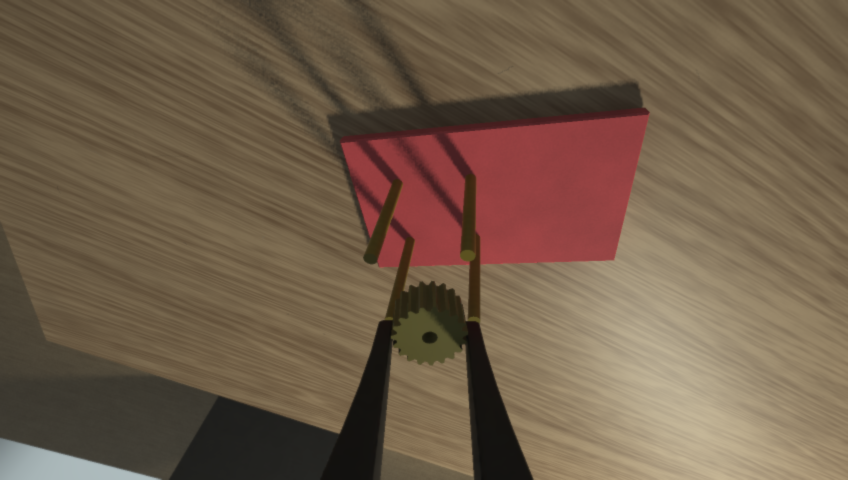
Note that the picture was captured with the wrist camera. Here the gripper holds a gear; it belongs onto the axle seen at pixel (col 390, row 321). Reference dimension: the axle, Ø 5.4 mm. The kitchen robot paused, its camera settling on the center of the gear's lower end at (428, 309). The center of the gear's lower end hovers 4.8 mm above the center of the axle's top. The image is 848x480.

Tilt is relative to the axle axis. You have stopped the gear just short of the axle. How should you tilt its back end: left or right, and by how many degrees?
Left, 6°
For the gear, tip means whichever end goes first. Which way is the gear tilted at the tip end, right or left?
Left
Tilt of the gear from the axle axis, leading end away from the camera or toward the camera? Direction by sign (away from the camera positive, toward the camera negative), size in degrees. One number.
13
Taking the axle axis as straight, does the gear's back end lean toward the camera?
yes
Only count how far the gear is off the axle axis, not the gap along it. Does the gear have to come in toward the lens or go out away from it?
out
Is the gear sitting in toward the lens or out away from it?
in
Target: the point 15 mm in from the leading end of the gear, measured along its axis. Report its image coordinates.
(429, 336)
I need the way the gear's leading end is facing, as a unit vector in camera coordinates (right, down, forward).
[-0.04, -0.46, 0.89]
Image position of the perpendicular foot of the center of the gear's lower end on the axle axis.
(388, 330)
